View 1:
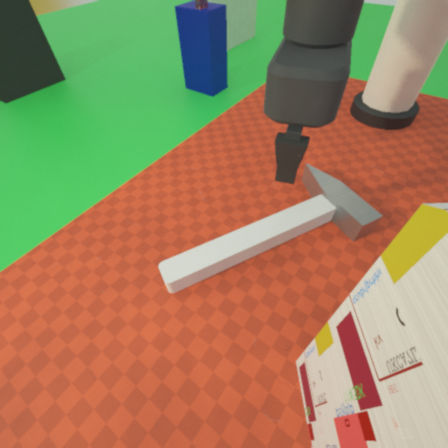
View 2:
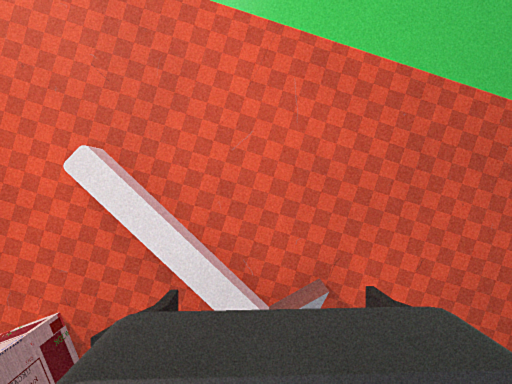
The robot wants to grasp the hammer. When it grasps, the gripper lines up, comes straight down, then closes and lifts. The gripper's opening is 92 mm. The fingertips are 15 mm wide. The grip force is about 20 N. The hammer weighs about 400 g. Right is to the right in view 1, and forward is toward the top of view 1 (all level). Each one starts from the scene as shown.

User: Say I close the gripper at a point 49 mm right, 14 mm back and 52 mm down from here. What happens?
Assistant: It's held firmly, and lifts cleanly.

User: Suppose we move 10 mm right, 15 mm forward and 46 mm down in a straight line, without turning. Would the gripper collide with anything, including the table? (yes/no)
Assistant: no
